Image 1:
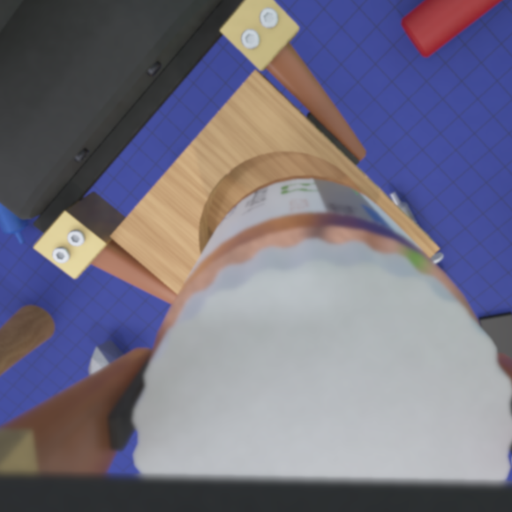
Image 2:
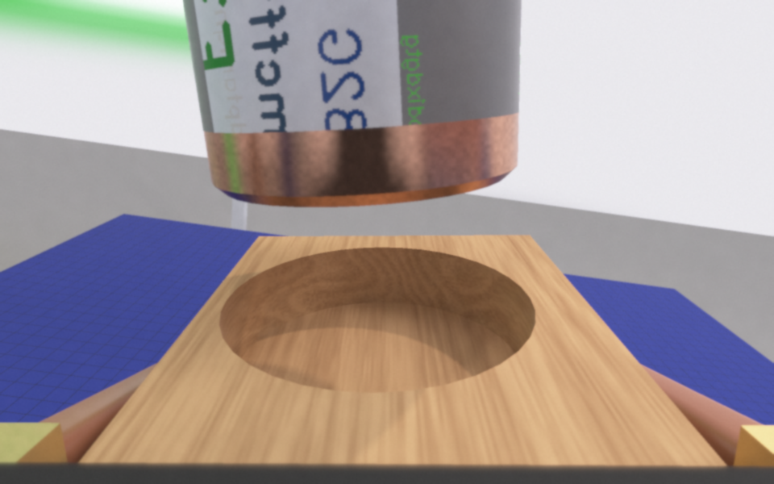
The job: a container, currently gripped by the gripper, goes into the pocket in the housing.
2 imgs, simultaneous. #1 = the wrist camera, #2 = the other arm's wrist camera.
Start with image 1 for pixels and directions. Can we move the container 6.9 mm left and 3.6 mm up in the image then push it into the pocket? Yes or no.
No. Swing the container's back end 3.7° left, pivoting on its leading end. Then make that move, and push it straight in.

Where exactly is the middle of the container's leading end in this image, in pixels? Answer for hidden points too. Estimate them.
(305,271)

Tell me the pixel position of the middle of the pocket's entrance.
(286,240)

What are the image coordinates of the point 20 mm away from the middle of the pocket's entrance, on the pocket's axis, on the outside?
(282,256)

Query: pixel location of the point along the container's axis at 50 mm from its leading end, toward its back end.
(314,341)

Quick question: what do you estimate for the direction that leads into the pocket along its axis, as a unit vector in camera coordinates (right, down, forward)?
[0.02, -0.25, 0.97]

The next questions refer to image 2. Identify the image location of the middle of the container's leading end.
(366,176)

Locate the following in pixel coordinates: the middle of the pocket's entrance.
(378,298)

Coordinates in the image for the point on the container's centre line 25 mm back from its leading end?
(357,39)

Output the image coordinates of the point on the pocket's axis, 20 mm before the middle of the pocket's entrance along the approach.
(376,199)

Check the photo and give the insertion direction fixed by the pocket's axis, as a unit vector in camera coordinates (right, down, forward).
[0.01, 0.94, 0.33]

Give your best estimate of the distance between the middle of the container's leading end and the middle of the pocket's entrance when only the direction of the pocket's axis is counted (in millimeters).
22.7 mm

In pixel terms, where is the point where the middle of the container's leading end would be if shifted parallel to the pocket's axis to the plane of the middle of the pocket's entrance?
(369,283)

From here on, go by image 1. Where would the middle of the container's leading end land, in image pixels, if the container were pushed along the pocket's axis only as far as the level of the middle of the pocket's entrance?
(307,251)

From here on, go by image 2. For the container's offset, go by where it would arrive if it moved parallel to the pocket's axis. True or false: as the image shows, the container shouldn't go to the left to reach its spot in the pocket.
True
